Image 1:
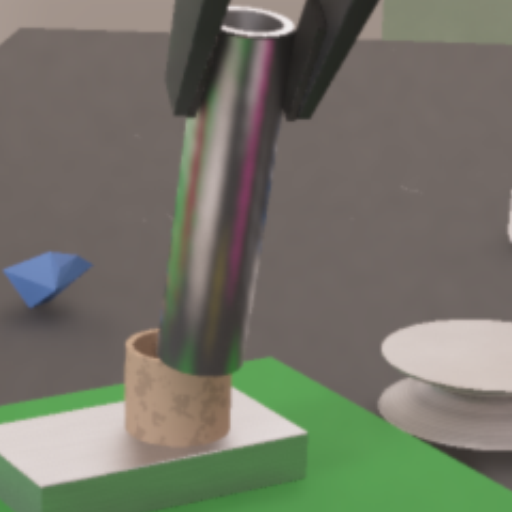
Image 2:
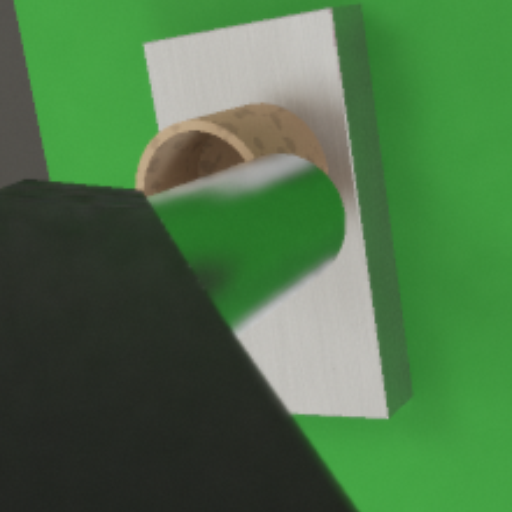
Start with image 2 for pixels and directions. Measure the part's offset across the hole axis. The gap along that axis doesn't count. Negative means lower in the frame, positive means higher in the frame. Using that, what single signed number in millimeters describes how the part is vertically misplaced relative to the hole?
-10 mm
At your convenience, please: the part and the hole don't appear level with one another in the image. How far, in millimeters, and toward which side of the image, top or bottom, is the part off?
Toward the bottom, 10 mm
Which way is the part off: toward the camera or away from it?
Toward the camera, 17 mm.
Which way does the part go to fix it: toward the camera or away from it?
Away from the camera, 17 mm.
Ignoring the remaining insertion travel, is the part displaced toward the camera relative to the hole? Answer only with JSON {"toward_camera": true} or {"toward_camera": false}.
{"toward_camera": true}
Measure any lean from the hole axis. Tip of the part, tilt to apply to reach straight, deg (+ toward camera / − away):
9°
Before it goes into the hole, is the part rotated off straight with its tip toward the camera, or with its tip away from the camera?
It's rotated with its tip away from the camera.
